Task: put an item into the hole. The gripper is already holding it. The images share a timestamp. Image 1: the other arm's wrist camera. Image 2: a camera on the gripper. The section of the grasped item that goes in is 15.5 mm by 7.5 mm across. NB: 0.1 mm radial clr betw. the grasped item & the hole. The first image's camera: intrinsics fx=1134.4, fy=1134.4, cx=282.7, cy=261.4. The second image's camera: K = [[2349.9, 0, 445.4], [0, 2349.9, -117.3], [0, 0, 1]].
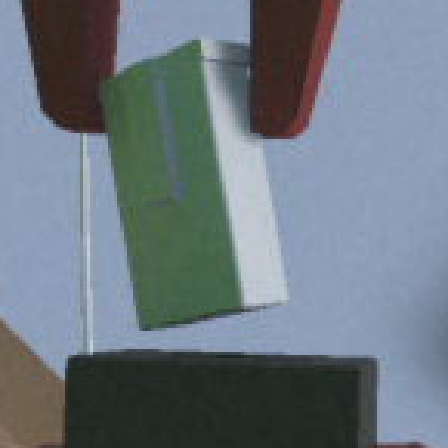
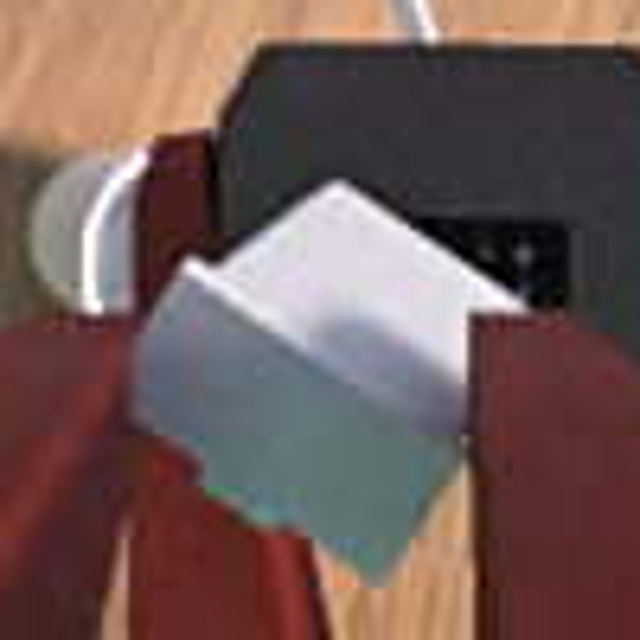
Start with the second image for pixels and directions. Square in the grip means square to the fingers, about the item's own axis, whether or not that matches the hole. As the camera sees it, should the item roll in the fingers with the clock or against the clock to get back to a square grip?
against the clock
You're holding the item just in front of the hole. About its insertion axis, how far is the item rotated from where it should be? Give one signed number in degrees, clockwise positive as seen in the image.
+31.3°
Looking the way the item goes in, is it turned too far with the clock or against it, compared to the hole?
With it
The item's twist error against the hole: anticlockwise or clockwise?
The twist error is clockwise.
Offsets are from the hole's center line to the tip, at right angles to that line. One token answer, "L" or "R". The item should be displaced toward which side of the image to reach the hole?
R
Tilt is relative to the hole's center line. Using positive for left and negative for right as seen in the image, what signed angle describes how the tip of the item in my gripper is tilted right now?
-11.9°
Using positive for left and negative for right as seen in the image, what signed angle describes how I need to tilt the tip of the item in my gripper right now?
11.9°
